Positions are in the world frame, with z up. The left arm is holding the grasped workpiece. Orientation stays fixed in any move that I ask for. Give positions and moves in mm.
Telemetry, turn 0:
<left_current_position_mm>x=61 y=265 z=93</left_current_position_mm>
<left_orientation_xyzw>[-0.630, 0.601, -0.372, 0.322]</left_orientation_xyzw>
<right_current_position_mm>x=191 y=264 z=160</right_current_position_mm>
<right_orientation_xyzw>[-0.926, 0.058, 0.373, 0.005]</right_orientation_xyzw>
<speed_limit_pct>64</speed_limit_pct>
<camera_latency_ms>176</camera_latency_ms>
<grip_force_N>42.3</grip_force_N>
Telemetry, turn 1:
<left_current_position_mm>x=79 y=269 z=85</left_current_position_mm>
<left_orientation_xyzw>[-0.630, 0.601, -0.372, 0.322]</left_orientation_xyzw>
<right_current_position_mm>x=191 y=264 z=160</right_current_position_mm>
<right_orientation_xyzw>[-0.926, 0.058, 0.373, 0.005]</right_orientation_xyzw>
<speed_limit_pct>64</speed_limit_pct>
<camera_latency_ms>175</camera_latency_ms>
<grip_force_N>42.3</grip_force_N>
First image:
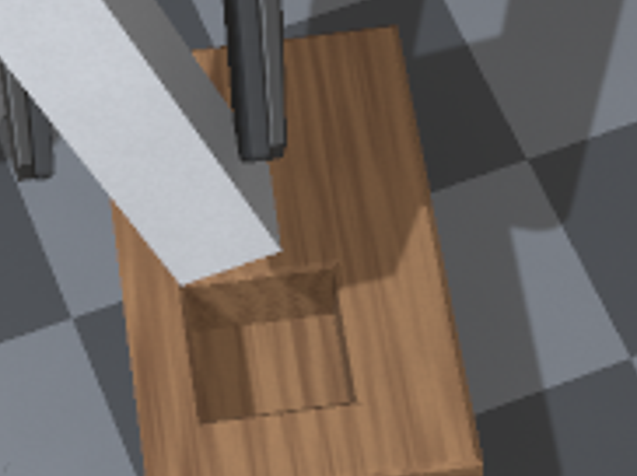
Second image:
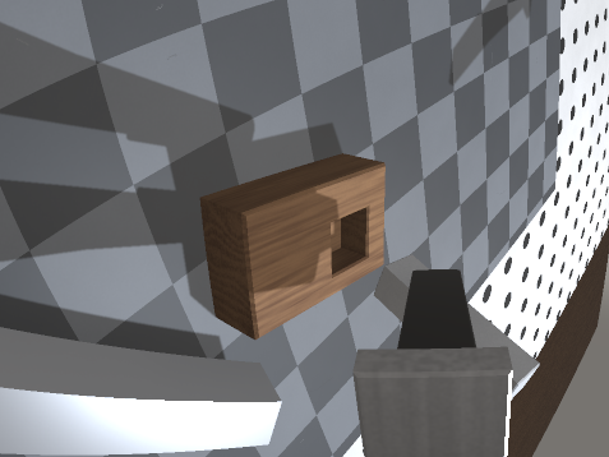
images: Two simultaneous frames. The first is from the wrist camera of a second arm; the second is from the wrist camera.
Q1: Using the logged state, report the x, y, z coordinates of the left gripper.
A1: x=79 y=269 z=85
